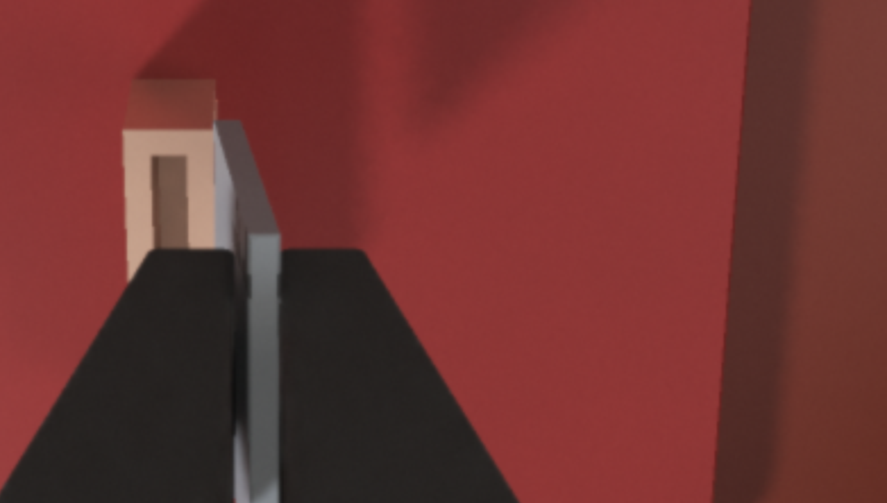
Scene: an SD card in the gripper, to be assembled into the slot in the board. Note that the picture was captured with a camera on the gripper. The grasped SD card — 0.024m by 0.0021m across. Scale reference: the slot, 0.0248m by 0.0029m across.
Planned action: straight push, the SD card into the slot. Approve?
Not yet. Swing the SD card's tail end 4.8° left and 4.8° away from the camera, pivoting on its leading end. Shift the SD card 4.3 mm left and 4.3 mm away from the camera. Then slide it straight in.
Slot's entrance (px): [172, 298]
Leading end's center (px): [227, 264]
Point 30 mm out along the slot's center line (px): [157, 464]
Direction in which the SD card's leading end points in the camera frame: [-0.09, -0.31, 0.95]
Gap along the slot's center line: 2.4 mm
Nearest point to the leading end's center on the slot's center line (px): [171, 309]
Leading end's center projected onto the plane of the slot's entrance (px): [228, 253]
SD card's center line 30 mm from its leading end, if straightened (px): [222, 428]
